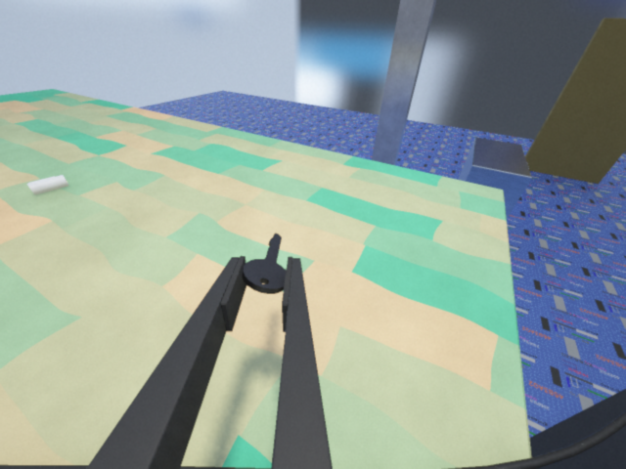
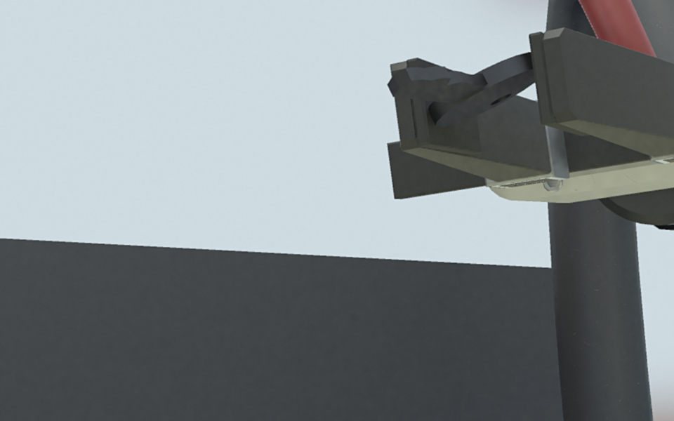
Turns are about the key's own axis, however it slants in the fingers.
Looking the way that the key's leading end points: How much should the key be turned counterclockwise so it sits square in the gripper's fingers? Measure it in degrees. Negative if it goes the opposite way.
19
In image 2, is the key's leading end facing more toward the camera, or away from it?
Toward
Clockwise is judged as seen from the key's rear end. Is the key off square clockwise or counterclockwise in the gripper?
Clockwise
